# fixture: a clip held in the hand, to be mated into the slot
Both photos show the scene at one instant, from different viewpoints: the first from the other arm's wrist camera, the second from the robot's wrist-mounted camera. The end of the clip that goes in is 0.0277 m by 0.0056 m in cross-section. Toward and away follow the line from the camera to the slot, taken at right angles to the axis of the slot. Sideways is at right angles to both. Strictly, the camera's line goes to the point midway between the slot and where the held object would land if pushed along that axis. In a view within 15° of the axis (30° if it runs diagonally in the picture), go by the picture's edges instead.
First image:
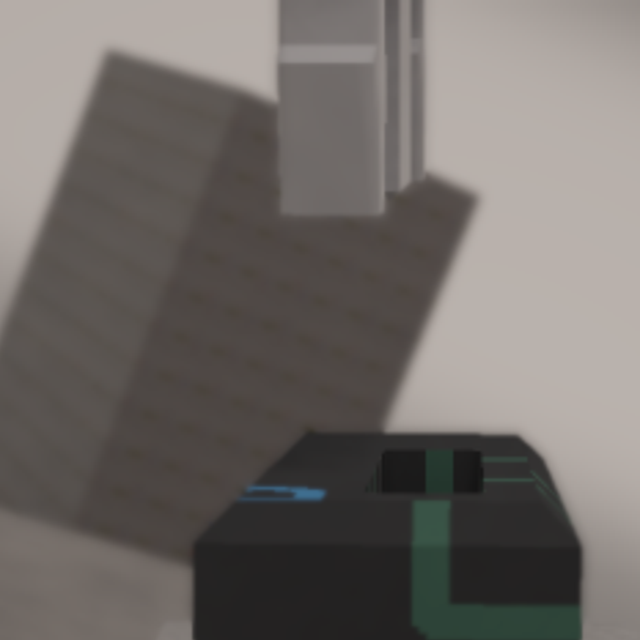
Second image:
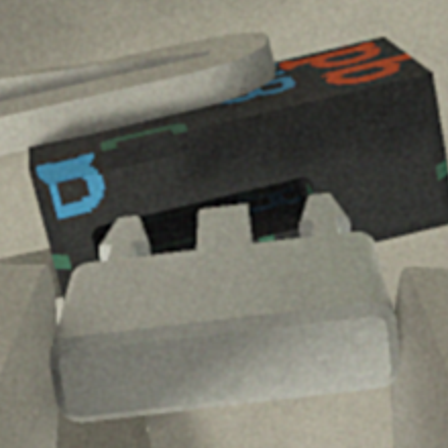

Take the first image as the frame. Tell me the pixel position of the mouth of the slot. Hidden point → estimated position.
(429, 469)
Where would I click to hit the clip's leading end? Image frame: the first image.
(359, 195)
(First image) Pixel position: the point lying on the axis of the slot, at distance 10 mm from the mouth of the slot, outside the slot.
(430, 305)
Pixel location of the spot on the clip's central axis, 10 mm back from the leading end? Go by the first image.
(359, 23)
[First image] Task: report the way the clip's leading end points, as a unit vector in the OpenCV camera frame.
[0.00, 0.95, 0.31]
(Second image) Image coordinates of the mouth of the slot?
(206, 225)
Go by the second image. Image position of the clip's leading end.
(226, 228)
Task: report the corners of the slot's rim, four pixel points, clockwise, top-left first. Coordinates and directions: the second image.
(89, 228), (311, 174), (321, 223), (101, 276)
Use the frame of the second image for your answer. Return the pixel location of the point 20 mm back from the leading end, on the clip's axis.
(225, 289)
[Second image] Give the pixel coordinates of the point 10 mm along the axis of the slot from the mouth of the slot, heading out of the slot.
(215, 249)
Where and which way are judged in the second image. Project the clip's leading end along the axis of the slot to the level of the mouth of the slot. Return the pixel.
(209, 190)
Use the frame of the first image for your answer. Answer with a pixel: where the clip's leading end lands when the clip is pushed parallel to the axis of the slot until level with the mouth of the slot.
(359, 466)
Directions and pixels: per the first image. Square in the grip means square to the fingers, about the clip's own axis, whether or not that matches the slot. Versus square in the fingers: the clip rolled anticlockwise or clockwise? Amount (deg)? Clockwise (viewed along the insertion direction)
8 deg anticlockwise
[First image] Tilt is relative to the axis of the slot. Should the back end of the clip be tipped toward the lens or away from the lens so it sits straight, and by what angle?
Away from the lens, 7°
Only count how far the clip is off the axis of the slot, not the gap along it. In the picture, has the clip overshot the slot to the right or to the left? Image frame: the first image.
It has overshot to the left.
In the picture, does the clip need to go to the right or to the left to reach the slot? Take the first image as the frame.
It needs to go to the right.
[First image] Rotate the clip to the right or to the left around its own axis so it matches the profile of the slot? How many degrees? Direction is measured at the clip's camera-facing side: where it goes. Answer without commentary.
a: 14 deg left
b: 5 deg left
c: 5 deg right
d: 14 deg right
c
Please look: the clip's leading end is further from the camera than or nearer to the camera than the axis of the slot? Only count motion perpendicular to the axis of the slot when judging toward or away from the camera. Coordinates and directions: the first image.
Further
